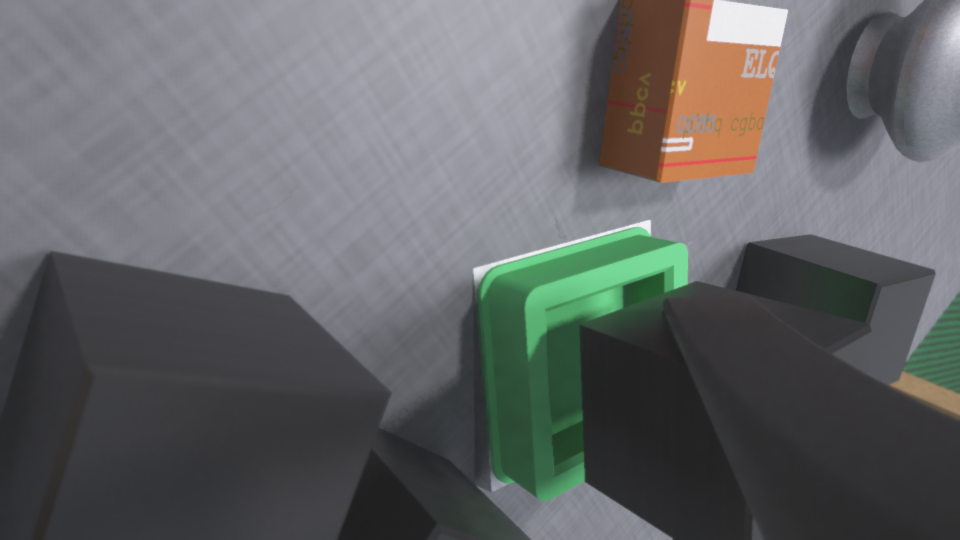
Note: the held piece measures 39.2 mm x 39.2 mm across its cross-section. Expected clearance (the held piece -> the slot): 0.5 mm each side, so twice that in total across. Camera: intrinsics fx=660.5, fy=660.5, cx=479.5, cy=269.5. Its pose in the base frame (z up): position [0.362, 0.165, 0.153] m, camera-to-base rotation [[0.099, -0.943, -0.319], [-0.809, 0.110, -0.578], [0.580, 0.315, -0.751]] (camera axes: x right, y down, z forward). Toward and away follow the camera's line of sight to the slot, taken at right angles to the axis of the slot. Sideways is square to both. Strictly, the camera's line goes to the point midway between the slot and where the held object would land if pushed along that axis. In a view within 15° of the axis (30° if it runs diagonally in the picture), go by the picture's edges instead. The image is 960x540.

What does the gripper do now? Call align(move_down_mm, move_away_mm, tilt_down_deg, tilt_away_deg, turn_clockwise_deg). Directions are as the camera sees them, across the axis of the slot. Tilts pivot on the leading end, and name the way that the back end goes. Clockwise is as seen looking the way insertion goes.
align(0.2, 0.1, 0, 0, 0)
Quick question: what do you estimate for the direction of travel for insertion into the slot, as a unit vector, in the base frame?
[-0.13, -0.02, -0.99]
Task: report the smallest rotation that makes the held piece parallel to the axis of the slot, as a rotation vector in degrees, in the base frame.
[0, 0, 0]
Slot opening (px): (615, 368)
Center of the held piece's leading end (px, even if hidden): (639, 377)
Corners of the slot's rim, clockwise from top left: (550, 313), (669, 272), (668, 412), (558, 469)
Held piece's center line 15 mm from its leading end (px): (691, 399)
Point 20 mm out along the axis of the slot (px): (681, 395)
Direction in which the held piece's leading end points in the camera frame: [-0.58, -0.20, 0.79]
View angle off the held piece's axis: 53°
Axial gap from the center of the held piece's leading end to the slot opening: 0.76 cm
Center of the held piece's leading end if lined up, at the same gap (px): (639, 378)
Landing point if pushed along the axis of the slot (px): (615, 367)
